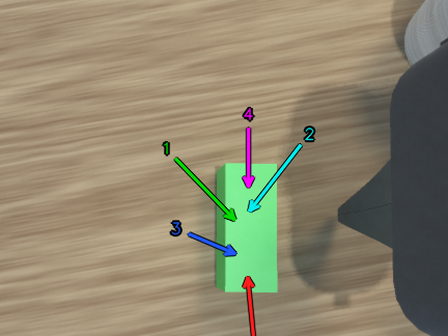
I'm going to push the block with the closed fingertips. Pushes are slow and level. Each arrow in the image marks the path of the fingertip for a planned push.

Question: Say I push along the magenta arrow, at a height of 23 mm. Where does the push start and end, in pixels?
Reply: From (248, 128) to (248, 185)

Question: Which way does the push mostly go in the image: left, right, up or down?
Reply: down

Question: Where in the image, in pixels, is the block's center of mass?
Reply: (245, 228)

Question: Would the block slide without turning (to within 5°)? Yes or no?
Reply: Yes
